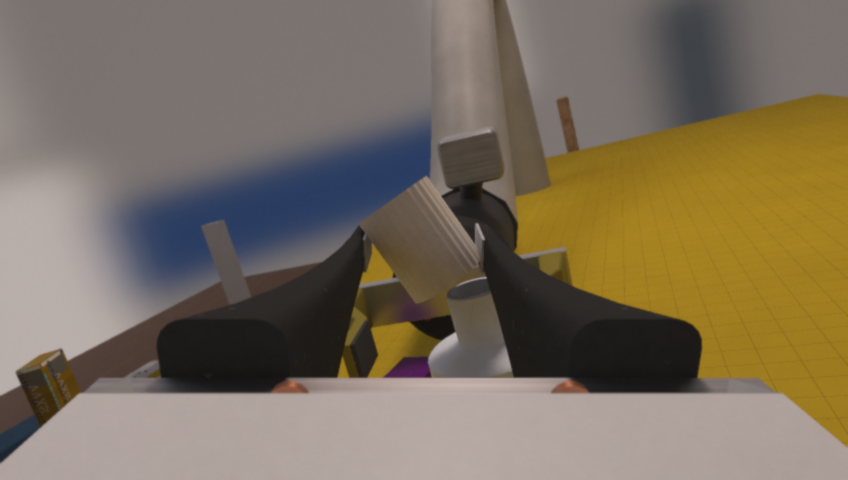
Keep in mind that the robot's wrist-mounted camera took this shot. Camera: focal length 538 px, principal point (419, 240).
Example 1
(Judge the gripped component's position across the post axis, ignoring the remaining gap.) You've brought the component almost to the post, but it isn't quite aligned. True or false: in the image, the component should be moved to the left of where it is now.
False
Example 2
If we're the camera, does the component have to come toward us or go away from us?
away from us
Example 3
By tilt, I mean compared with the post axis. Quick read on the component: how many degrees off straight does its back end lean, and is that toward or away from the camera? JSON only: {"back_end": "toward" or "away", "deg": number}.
{"back_end": "away", "deg": 6}
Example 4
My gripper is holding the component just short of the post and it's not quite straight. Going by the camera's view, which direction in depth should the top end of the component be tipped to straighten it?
Toward the camera
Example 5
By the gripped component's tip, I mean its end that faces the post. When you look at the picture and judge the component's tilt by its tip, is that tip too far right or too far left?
The tip is too far right.
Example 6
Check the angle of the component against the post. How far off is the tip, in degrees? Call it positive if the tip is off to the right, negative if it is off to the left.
+20°
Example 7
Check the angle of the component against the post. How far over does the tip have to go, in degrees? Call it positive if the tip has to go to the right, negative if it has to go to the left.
-20°
